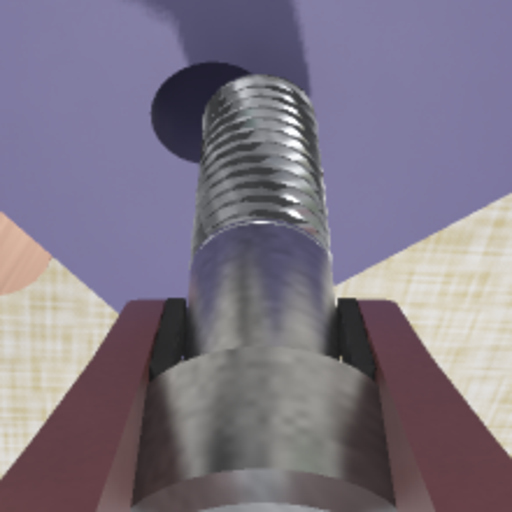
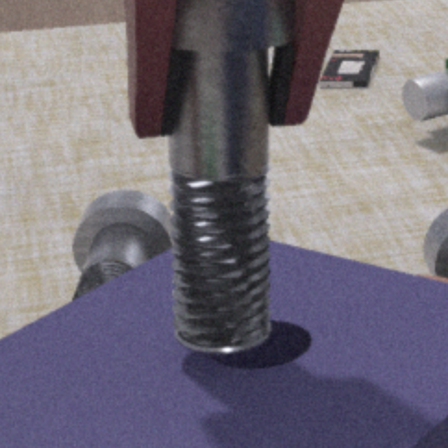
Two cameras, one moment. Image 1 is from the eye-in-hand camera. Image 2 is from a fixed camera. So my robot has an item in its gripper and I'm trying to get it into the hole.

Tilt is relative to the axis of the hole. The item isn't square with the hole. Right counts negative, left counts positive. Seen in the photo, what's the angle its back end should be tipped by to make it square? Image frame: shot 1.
-4.2°
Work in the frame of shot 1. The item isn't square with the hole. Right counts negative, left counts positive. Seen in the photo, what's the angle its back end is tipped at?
4.2°
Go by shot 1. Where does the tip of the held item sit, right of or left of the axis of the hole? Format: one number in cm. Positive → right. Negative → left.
0.7
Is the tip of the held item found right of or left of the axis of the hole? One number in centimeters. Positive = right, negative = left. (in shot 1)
0.7
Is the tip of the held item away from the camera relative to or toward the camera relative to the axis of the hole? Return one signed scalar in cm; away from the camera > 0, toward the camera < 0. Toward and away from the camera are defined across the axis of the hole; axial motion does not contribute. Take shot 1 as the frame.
-0.1
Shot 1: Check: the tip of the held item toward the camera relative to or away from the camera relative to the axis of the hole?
toward
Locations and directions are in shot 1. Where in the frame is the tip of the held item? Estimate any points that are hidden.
(260, 120)
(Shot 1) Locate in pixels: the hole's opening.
(212, 115)
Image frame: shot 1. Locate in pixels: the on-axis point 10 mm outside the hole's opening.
(214, 156)
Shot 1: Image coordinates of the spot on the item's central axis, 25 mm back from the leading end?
(260, 240)
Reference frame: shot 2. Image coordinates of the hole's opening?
(259, 344)
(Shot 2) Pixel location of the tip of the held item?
(222, 335)
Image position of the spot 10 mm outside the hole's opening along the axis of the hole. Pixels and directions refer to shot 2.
(255, 291)
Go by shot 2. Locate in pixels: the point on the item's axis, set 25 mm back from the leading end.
(219, 194)
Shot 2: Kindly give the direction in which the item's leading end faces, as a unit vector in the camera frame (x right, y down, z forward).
[-0.08, 0.92, 0.38]
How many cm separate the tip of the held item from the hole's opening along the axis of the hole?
0.4 cm
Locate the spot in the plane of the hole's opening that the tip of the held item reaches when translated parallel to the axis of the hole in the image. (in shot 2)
(224, 356)
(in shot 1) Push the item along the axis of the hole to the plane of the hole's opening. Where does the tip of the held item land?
(257, 105)
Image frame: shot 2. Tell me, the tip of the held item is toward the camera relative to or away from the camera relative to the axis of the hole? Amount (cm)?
0.3 cm toward
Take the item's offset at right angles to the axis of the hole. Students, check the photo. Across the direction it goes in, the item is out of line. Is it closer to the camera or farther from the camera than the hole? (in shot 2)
Closer
